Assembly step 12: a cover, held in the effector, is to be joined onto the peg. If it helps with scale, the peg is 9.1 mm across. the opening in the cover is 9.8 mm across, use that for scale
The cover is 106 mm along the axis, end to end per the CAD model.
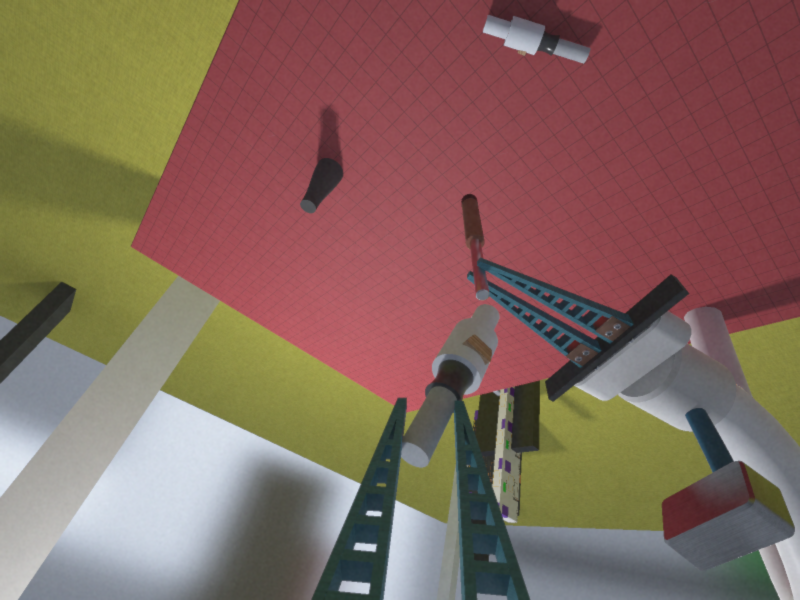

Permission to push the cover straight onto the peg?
Not yet. Swing the cover's back end 20.2° to the right and 8.9° away from the viewer, pivoting on its leading end. Shift the cover 1 mm to the left and 7 mm away from the viewer. Then slide it straight on.
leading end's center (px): (487, 314)
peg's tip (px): (482, 295)
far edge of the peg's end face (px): (483, 300)
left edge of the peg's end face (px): (476, 296)
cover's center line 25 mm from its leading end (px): (474, 338)
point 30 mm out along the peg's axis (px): (486, 325)
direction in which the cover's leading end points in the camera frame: [0.43, -0.49, 0.76]
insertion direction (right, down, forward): [0.07, -0.60, 0.80]
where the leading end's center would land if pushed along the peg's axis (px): (483, 287)
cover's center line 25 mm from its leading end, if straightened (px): (491, 343)
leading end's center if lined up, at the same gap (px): (486, 323)
